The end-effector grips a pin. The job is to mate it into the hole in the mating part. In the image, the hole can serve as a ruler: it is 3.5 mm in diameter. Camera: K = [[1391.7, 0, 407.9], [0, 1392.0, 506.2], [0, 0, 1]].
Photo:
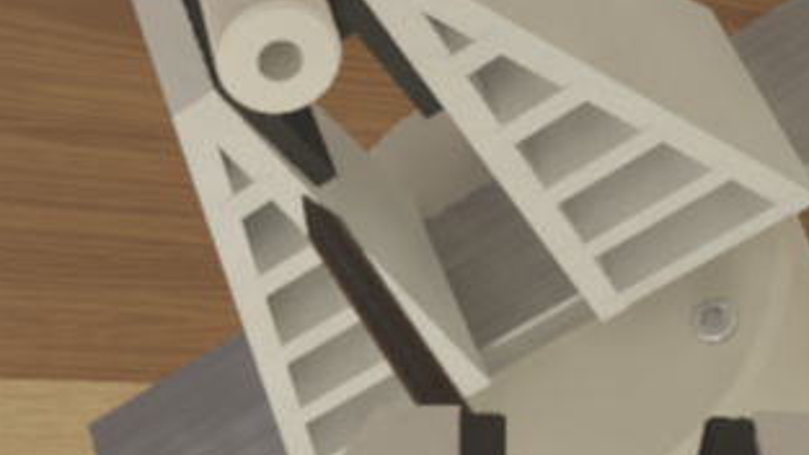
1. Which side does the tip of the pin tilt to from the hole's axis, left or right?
Left

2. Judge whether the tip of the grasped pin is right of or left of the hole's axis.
Left

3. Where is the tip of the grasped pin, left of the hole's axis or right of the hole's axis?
Left

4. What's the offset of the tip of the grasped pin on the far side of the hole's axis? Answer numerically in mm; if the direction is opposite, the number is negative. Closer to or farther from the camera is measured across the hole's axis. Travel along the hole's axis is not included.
0

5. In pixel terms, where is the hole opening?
[280, 61]

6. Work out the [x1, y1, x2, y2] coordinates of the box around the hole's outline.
[256, 39, 303, 82]

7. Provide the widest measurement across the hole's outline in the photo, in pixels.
48 px

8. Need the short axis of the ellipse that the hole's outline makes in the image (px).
42 px

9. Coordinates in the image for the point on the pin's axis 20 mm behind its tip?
[434, 393]

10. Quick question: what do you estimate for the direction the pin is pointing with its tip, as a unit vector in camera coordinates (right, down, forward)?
[-0.42, -0.70, 0.58]

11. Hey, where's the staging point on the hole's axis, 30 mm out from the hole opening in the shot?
[363, 341]

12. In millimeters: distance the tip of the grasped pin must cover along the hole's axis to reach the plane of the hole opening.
16 mm

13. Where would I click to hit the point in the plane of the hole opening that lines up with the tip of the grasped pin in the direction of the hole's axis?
[264, 59]
